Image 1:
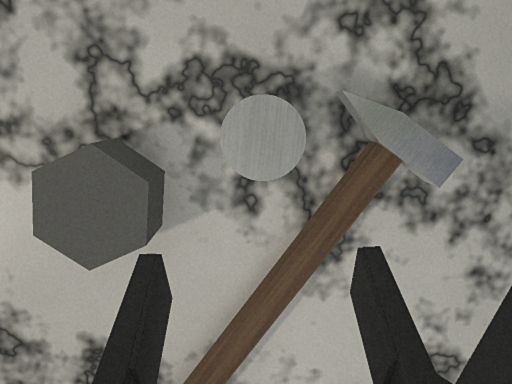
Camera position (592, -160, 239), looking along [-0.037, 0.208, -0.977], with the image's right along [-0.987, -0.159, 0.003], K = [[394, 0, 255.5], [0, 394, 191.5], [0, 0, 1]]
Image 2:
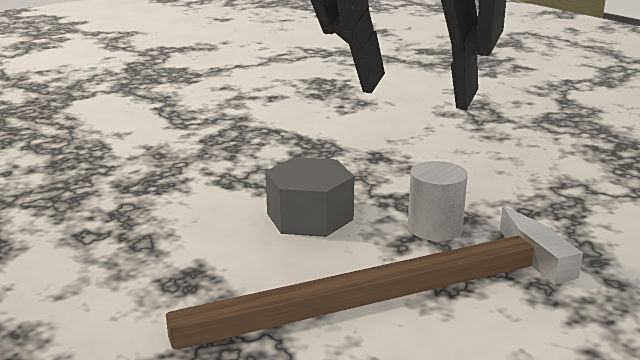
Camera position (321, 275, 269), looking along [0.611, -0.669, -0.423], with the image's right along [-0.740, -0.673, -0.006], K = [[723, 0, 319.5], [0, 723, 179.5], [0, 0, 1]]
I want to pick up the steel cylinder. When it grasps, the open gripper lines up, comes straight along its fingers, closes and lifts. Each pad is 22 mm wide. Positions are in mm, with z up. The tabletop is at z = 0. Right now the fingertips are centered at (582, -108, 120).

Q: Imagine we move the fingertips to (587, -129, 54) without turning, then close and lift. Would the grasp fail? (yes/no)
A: yes

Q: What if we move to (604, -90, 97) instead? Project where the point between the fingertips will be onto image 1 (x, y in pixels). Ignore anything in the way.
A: (195, 282)

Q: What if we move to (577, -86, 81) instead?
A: (262, 285)

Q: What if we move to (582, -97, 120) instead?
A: (254, 304)

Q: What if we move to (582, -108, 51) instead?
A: (258, 216)

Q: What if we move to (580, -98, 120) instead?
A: (260, 302)

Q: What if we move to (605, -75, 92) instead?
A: (189, 311)

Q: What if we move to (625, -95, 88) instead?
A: (150, 254)

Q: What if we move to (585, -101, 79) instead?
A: (250, 249)
